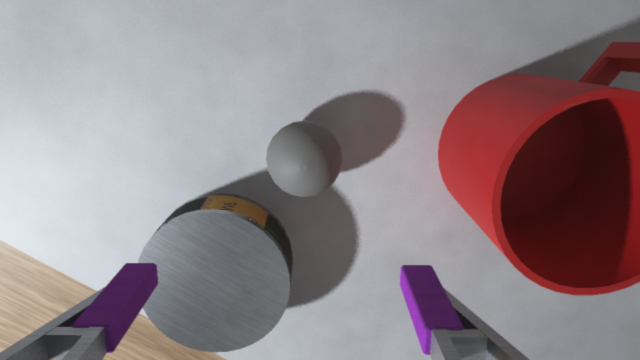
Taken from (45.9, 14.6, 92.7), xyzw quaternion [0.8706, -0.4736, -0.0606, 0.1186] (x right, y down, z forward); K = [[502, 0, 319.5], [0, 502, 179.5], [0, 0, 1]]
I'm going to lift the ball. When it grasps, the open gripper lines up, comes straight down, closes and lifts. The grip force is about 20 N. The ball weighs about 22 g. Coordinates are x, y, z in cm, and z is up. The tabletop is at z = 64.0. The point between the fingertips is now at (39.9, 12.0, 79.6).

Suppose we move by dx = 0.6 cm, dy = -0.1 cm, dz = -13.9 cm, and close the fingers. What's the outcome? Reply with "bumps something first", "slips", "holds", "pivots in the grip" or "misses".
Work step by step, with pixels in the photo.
Open fingertips: (242, 154) and (367, 155)
Their height above the table: 1.7 cm
Way in: clear.
The fingers overlap it by 2.4 cm from their tips.
Width at the pads: 4.1 cm
Once gripped, the pads press on it head-on.
Weight: about 22 g
Center of mass: (304, 158), 0.2 cm horizontally from the middle of where it's gripped
The pads can hold that.
Answer: holds
